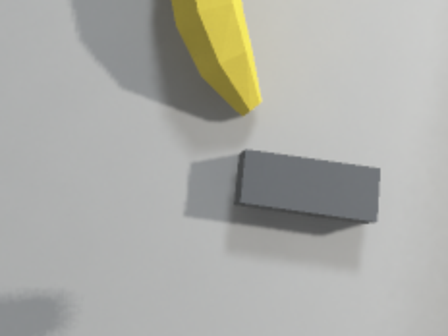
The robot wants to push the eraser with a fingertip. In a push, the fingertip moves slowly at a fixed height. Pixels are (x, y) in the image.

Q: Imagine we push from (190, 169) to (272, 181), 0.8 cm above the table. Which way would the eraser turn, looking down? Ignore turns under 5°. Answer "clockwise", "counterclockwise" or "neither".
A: neither
